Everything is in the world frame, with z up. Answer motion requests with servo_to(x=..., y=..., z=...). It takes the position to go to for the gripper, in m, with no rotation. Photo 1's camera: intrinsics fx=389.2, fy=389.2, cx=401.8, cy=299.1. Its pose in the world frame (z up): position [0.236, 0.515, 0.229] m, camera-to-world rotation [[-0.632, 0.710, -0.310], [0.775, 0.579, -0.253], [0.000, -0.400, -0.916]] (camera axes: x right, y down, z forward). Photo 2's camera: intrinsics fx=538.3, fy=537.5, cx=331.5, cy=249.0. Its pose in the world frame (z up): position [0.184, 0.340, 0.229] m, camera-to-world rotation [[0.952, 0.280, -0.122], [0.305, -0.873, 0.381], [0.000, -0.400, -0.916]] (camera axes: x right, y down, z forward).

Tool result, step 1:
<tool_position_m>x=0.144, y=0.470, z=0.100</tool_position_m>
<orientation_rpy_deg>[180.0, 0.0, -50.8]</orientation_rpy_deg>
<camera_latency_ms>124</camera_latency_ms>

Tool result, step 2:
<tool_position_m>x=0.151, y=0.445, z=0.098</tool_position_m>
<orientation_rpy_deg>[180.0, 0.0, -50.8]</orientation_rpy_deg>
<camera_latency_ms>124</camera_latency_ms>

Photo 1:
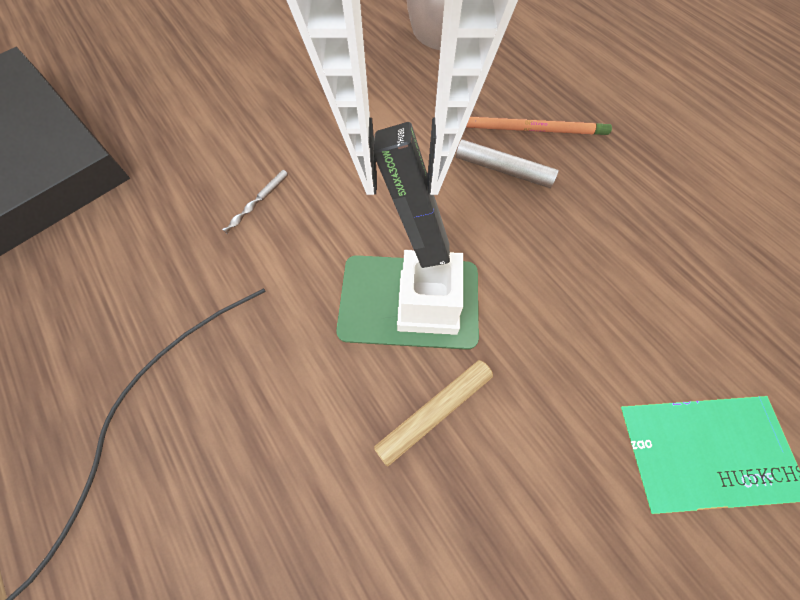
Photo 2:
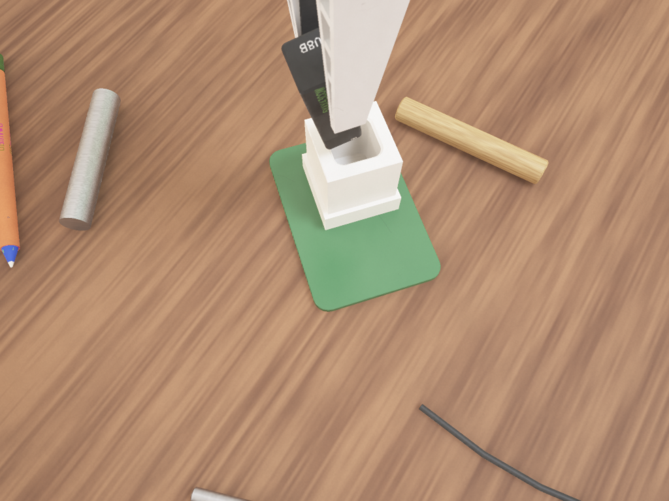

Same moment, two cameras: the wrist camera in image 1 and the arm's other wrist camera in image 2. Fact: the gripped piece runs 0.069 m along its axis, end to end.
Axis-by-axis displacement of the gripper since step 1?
x=0.007, y=-0.025, z=-0.002
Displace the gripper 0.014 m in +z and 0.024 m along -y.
servo_to(x=0.151, y=0.421, z=0.112)
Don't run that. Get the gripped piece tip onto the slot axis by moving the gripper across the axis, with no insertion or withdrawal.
servo_to(x=0.157, y=0.449, z=0.098)
